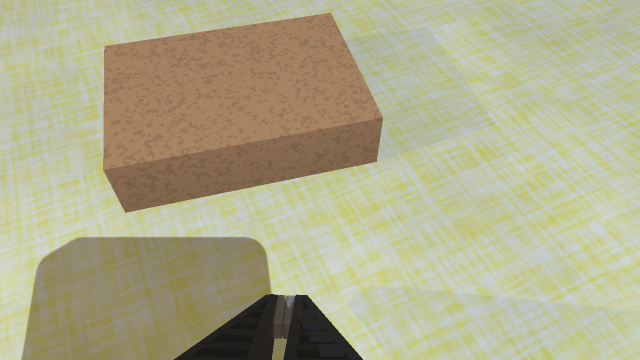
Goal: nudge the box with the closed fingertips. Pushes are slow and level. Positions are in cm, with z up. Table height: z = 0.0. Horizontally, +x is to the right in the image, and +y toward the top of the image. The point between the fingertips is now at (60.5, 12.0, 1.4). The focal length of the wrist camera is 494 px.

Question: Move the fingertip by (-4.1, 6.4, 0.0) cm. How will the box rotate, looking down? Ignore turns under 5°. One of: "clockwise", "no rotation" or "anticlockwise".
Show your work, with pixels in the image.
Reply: The push goes from (286, 302) to (183, 142).
In the image, it goes mostly up.
The center of mass is at (238, 102).
The push's line passes left of the center of mass.
Pushing up, left of the center of mass, turns it clockwise.
Answer: clockwise

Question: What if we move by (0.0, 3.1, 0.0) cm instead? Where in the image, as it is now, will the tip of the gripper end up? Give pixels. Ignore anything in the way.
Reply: (290, 215)
